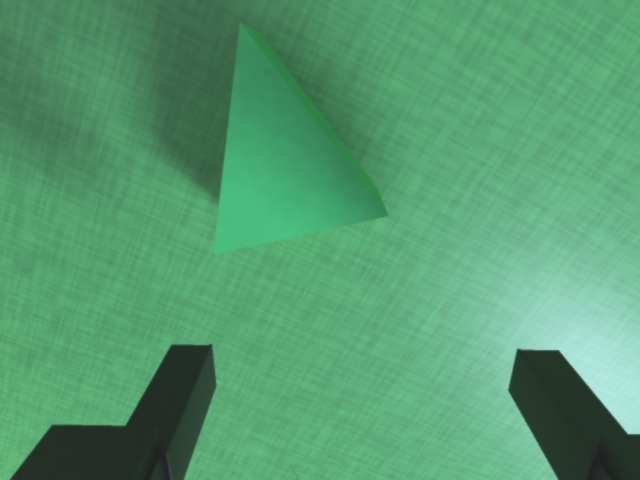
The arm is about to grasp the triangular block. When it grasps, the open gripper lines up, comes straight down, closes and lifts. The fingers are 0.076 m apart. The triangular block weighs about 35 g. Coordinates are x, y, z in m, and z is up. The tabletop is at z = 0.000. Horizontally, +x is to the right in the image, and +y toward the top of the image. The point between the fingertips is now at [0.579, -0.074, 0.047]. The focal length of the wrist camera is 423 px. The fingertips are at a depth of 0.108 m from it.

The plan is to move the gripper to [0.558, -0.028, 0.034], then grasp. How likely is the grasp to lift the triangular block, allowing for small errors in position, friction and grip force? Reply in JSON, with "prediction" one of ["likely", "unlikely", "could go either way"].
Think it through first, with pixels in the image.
Open fingertips: [127, 176] and [436, 179]
Their height above the table: 0.034 m
Way in: clear.
Between the pads: nothing. They close 0.004 m short of it.
Answer: {"prediction": "unlikely"}

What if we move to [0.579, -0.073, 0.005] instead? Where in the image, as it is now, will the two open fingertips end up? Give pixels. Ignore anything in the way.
[244, 285] and [463, 288]

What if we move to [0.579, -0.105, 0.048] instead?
[223, 456] and [494, 461]
